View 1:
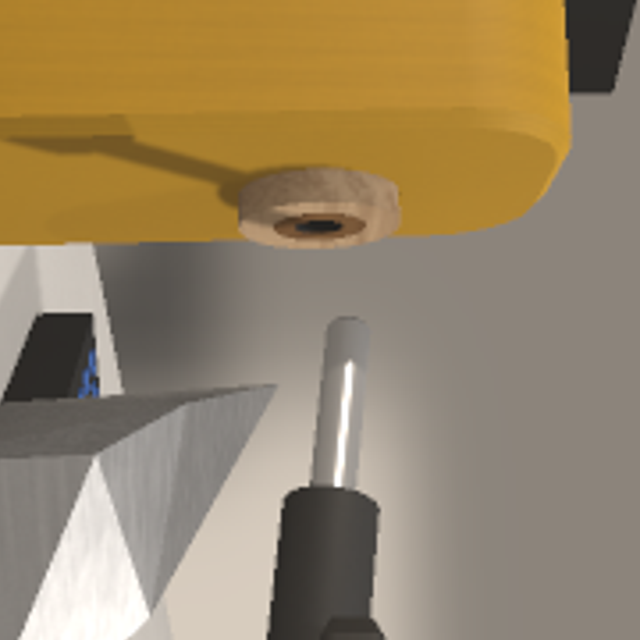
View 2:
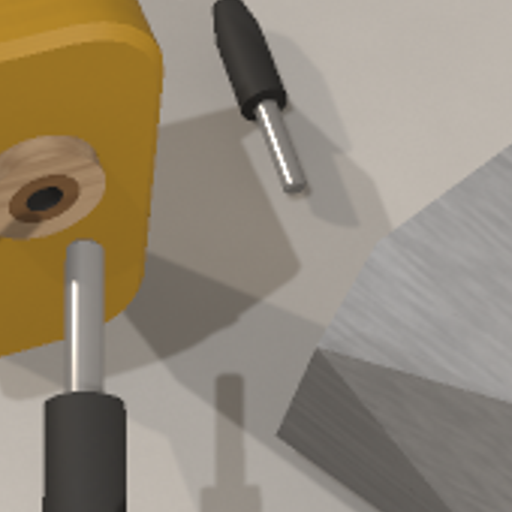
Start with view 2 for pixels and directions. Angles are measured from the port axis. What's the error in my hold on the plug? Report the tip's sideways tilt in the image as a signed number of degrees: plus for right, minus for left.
19°
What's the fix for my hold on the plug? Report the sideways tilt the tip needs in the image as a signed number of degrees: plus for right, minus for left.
-19°
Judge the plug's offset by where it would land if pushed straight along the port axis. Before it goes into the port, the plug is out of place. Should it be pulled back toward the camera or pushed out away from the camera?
Pushed out
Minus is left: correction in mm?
-2.3 mm
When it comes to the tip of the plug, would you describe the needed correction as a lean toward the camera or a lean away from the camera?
Away
